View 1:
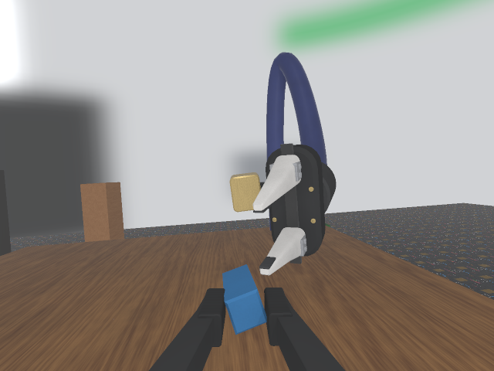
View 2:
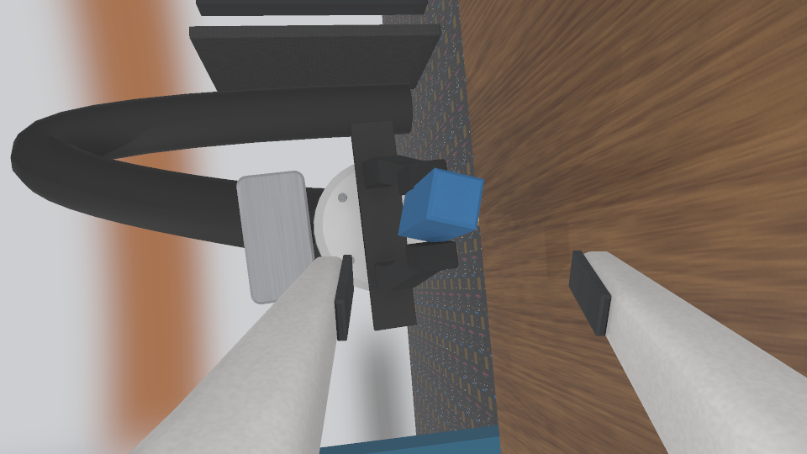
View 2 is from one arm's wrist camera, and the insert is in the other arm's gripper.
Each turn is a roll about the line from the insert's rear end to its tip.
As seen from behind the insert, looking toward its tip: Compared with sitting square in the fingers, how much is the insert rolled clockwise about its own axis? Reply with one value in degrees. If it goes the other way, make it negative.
-18.2
